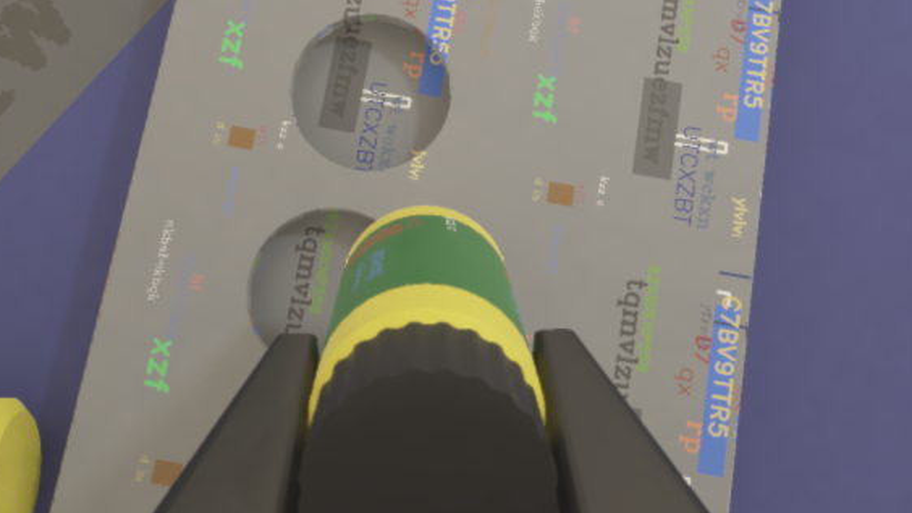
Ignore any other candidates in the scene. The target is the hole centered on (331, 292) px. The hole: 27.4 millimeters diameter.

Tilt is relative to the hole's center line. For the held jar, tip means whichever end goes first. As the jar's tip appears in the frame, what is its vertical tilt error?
Tip tilted up
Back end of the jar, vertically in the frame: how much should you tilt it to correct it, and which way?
21°, up
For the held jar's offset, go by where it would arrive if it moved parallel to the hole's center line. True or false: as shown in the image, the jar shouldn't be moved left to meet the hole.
False
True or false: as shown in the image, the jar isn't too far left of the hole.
True
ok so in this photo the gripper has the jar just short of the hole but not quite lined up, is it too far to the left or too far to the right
too far to the right
